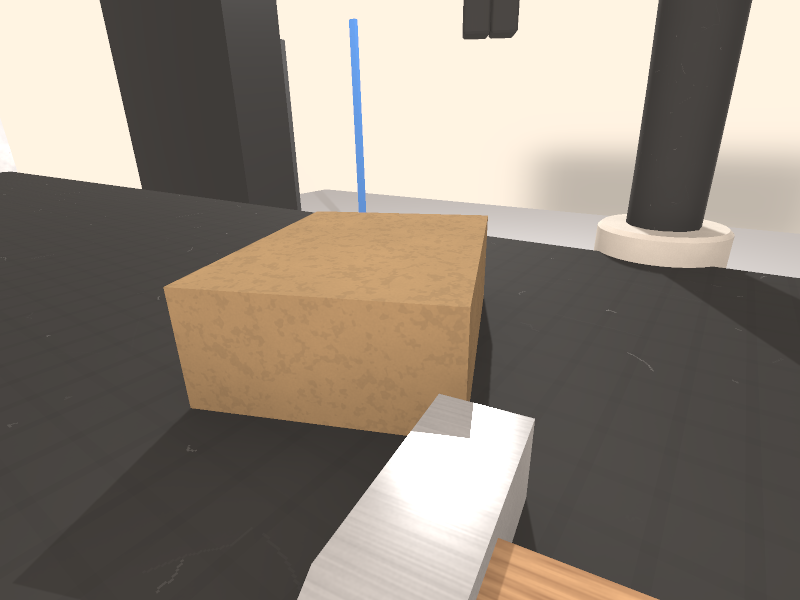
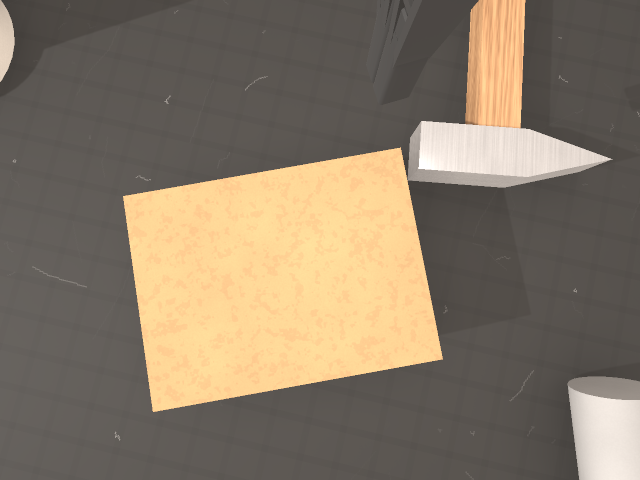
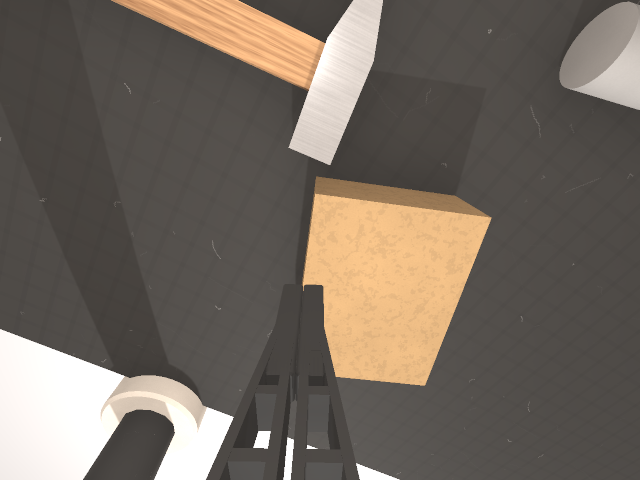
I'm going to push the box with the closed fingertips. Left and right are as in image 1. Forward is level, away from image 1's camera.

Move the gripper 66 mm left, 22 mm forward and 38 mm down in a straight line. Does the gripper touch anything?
No
